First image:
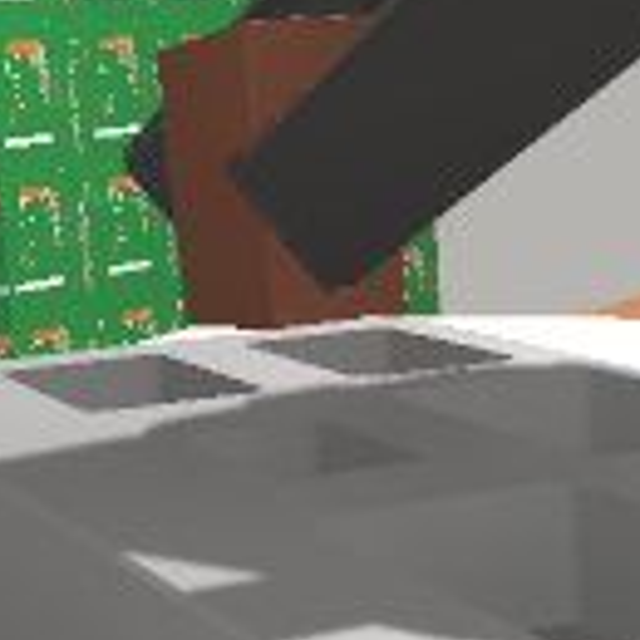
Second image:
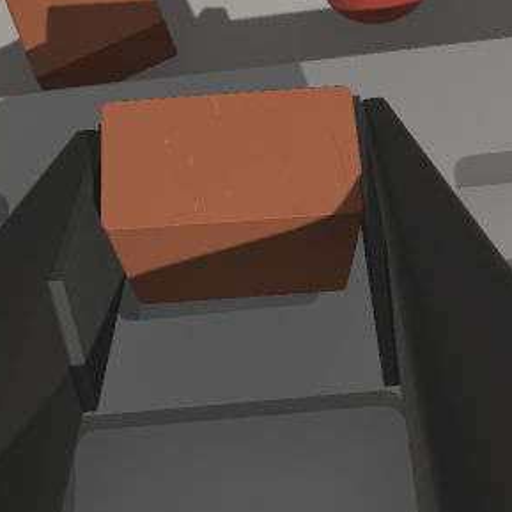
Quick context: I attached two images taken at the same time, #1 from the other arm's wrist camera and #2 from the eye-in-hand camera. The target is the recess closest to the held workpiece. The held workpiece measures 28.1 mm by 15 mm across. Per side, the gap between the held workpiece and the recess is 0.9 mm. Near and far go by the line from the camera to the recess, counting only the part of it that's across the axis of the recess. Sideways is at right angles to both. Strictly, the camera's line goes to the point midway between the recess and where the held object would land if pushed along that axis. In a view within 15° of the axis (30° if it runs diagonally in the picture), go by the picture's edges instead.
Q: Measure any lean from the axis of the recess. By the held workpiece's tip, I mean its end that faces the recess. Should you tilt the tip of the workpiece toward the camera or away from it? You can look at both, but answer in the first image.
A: away
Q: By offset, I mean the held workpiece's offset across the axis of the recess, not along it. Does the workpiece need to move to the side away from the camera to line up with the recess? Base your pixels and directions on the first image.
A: No
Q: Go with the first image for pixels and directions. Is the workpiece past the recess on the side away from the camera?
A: Yes
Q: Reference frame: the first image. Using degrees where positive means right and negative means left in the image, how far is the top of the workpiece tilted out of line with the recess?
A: -3°
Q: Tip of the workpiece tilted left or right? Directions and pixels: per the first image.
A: Right
